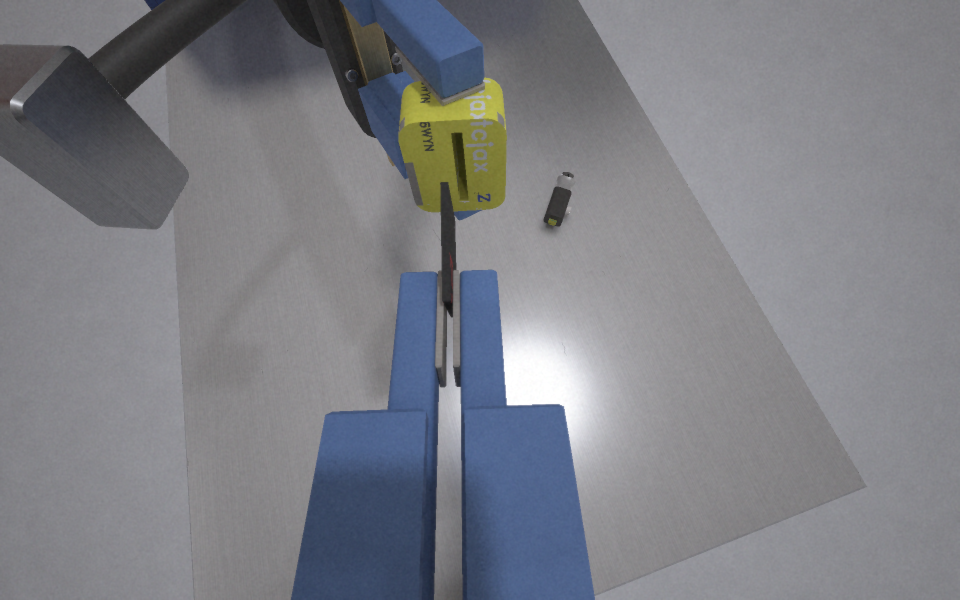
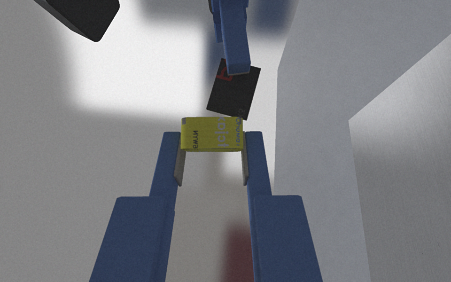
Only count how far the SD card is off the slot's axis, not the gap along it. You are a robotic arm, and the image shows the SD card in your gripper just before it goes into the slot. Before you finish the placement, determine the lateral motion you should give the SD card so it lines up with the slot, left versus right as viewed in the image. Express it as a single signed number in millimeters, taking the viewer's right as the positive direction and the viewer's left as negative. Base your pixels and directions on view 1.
+3.5 mm

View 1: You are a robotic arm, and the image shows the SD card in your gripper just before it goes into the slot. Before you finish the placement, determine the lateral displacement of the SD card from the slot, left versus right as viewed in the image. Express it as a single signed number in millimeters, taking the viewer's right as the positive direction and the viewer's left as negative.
-3.5 mm

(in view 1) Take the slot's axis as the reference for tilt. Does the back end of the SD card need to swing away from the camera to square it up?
No

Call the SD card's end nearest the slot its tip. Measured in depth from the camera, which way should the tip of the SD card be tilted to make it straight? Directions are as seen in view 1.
Away from the camera

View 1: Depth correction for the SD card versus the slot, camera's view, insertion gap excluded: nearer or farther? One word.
nearer
